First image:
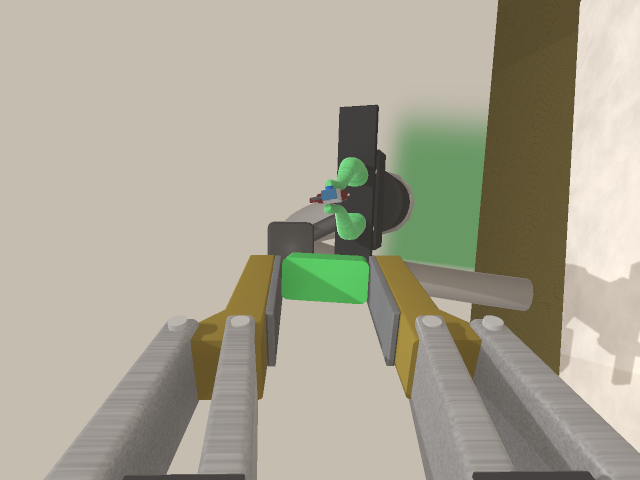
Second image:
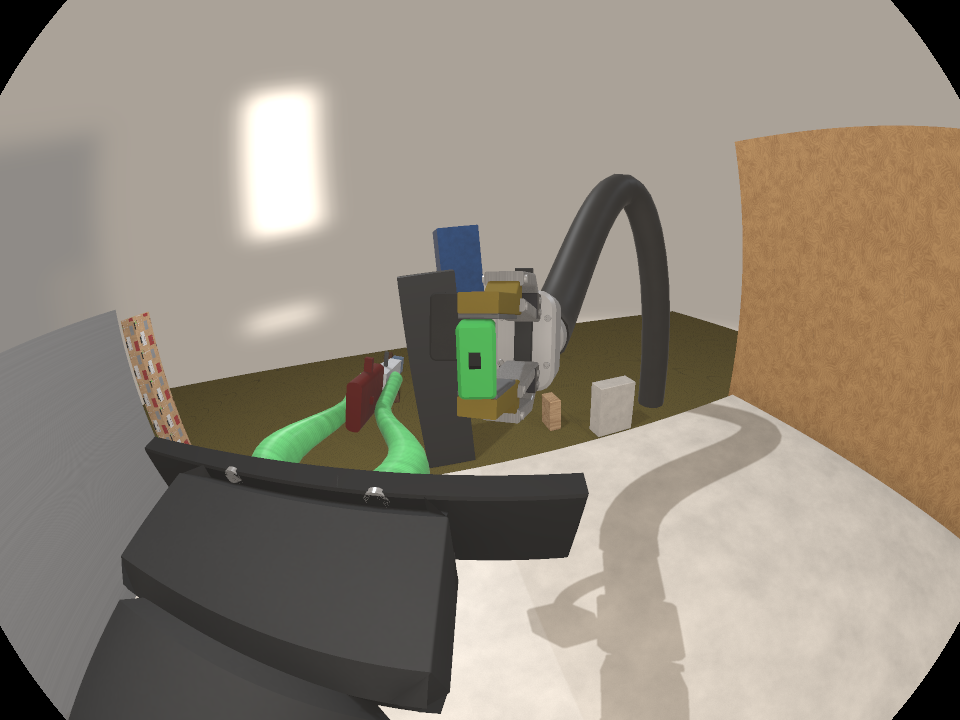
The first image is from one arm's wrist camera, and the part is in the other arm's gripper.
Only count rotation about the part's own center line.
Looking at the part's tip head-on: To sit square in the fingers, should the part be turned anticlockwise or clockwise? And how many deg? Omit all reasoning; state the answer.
10° clockwise

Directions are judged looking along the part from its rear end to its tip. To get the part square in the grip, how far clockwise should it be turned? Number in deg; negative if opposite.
-10
